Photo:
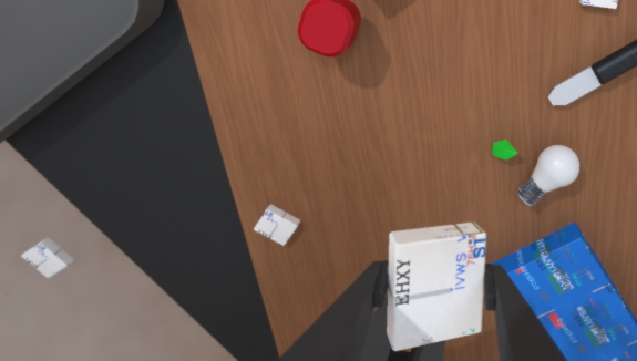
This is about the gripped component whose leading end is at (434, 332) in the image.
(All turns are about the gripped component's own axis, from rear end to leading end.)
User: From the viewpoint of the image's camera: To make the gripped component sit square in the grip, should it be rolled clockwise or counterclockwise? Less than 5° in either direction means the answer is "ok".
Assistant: Clockwise
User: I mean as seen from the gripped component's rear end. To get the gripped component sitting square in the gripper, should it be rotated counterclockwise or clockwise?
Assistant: Clockwise
